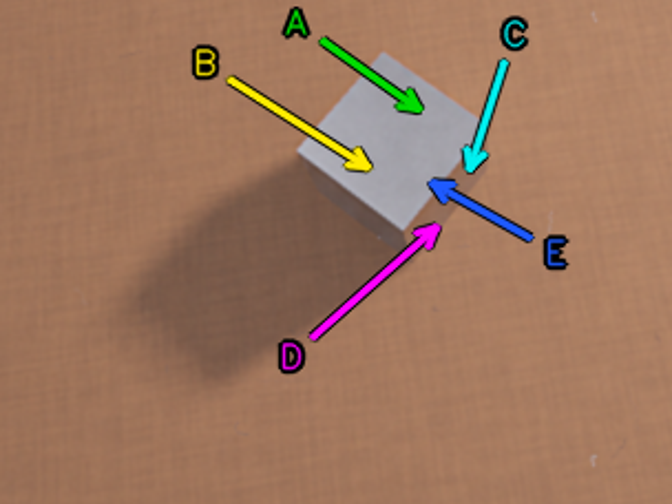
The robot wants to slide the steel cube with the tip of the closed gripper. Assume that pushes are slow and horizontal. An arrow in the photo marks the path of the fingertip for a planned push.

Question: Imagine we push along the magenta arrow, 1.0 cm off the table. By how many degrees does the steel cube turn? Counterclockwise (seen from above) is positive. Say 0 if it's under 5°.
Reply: 34
